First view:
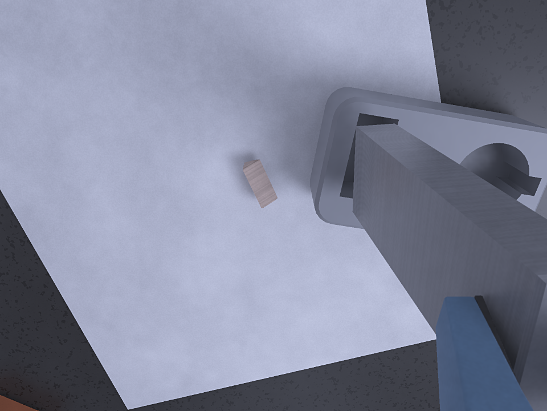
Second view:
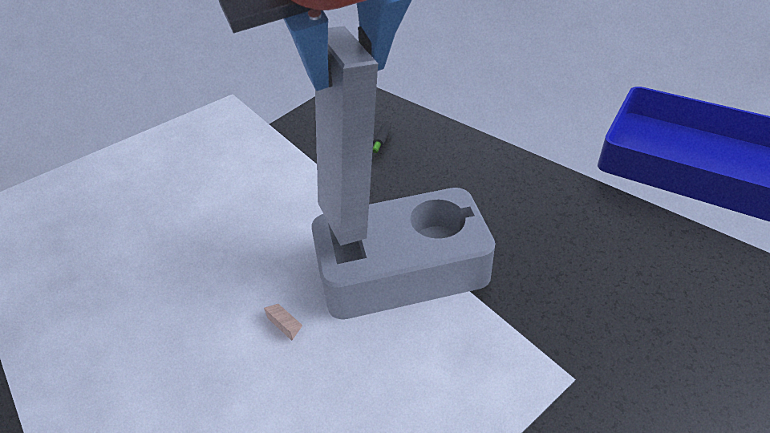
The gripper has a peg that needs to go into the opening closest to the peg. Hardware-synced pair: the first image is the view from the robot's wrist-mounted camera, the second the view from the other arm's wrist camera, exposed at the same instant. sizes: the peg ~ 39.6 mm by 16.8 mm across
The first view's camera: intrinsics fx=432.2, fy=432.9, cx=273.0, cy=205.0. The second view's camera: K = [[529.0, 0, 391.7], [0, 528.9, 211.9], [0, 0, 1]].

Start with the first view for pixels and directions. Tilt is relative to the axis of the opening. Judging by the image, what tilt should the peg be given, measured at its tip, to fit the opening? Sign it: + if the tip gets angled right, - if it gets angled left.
7°
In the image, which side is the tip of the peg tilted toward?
Left
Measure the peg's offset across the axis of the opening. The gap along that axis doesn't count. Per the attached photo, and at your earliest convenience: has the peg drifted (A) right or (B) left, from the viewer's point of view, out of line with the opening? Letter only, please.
B
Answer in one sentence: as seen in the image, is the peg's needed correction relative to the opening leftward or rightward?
Its needed correction is rightward.
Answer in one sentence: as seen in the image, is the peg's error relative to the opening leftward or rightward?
Its error is leftward.
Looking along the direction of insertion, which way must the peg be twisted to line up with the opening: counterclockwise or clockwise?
clockwise
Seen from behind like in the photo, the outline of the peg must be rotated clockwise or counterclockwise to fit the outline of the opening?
clockwise
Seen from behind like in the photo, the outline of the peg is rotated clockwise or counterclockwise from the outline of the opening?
counterclockwise
